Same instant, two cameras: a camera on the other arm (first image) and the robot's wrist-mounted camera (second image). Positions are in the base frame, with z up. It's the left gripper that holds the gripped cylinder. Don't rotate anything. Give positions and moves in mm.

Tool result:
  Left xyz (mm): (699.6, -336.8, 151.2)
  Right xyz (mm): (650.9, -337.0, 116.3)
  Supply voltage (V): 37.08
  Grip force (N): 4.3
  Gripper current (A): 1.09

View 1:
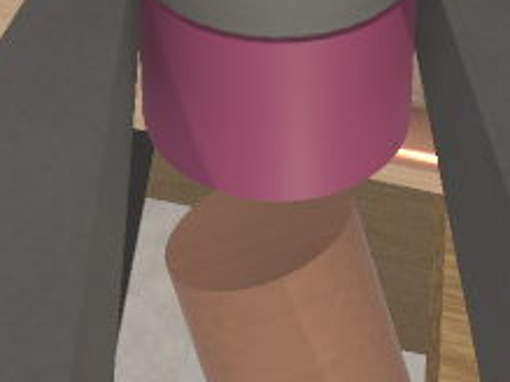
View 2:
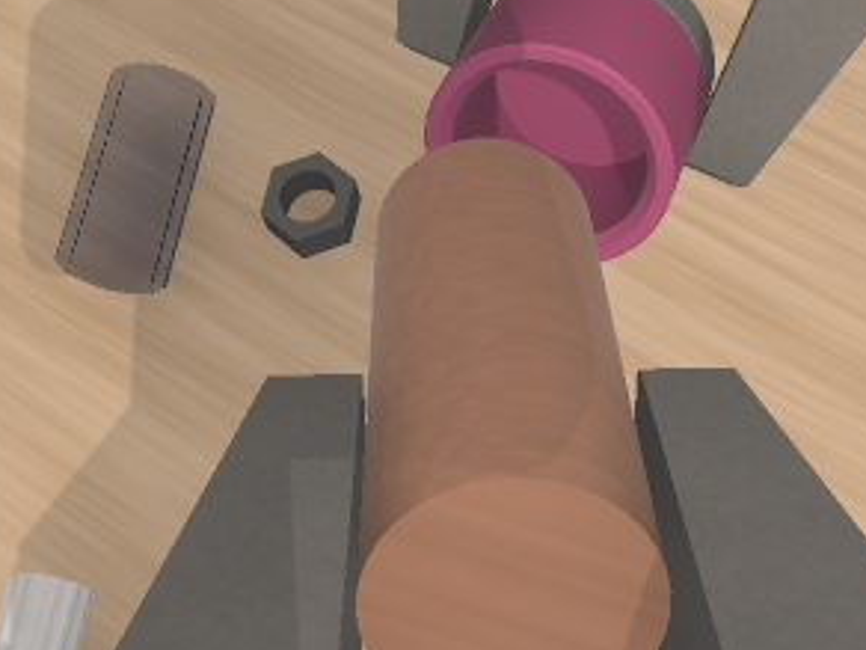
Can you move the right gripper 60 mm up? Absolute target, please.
(650.9, -337.0, 176.3)
